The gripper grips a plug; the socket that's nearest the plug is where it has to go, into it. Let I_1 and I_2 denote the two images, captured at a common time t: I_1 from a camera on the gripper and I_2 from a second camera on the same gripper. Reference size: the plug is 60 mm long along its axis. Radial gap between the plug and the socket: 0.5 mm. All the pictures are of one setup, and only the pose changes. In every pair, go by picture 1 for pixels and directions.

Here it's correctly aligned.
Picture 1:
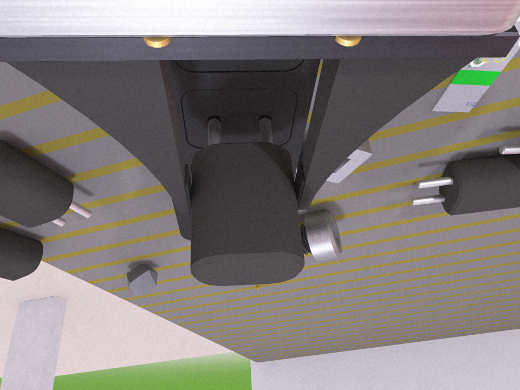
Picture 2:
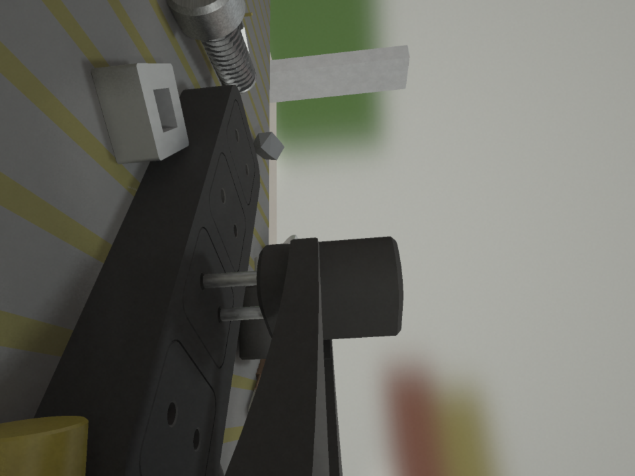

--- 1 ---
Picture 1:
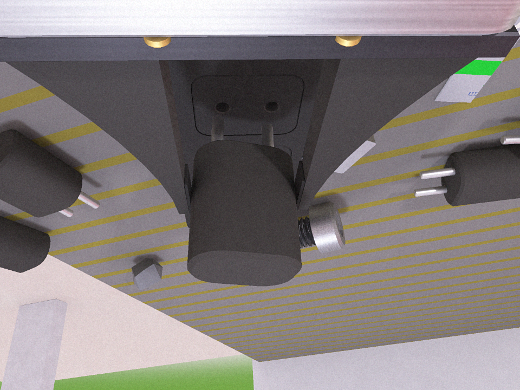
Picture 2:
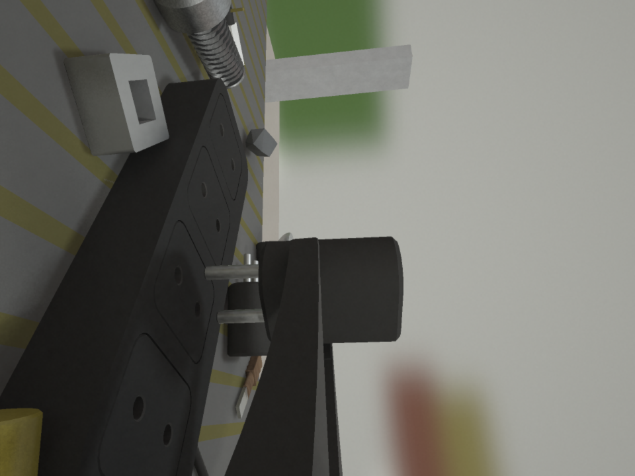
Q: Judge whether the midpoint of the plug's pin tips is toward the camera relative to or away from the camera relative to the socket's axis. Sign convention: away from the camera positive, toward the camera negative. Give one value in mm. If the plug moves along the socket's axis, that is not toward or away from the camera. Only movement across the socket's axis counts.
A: 0
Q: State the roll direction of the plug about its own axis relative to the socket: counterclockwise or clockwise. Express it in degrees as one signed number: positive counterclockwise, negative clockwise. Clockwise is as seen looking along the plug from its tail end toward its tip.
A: -13
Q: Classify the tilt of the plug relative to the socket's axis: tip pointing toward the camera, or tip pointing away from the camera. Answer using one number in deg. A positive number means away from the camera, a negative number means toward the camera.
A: 0
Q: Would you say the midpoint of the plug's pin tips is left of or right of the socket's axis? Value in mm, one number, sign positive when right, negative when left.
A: -2
